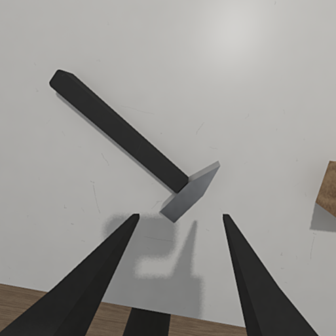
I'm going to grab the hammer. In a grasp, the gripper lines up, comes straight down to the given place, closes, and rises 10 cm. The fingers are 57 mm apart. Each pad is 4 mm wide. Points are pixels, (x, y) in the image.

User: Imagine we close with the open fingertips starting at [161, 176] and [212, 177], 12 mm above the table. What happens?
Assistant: A finger hits the hammer on the way in.
